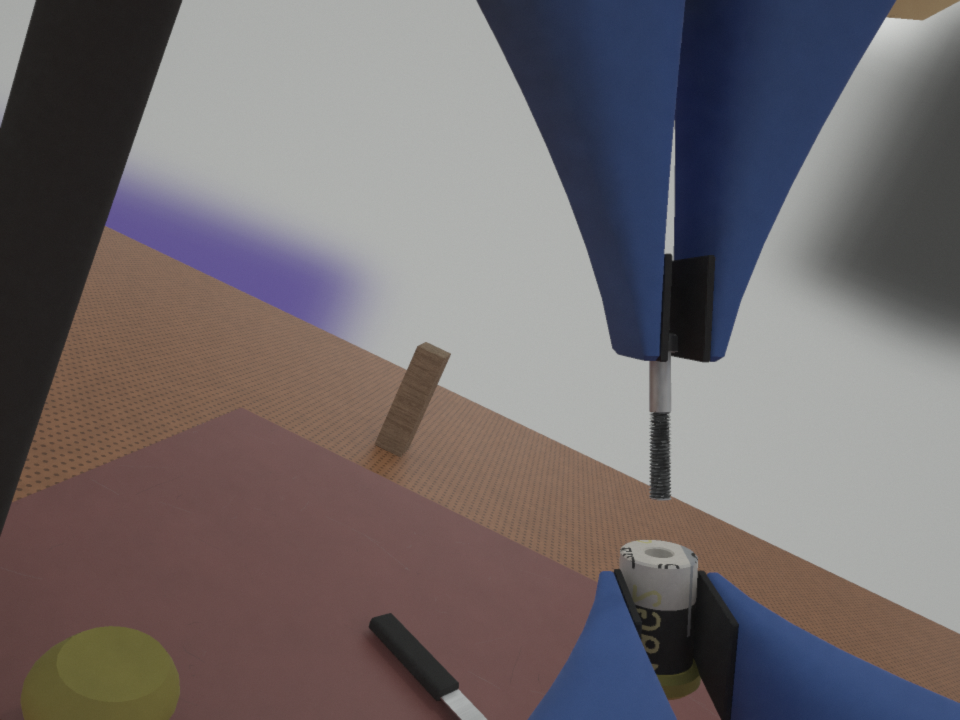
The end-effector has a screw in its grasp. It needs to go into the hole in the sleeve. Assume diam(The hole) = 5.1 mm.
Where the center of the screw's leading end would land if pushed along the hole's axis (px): (657, 554)
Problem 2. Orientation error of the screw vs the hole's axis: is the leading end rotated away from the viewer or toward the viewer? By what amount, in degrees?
6° toward
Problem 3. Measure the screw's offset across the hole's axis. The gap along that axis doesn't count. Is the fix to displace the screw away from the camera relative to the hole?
Yes
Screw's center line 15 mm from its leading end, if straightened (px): (663, 416)
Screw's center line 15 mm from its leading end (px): (660, 415)
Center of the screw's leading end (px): (660, 498)
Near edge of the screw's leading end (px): (660, 500)
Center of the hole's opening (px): (658, 552)
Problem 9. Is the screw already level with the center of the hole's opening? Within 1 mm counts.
No
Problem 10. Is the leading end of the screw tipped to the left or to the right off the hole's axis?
Right
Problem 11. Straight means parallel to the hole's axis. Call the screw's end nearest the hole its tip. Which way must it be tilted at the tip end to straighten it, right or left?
left
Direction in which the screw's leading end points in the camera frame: [-0.01, 1.00, -0.03]
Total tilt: 7°
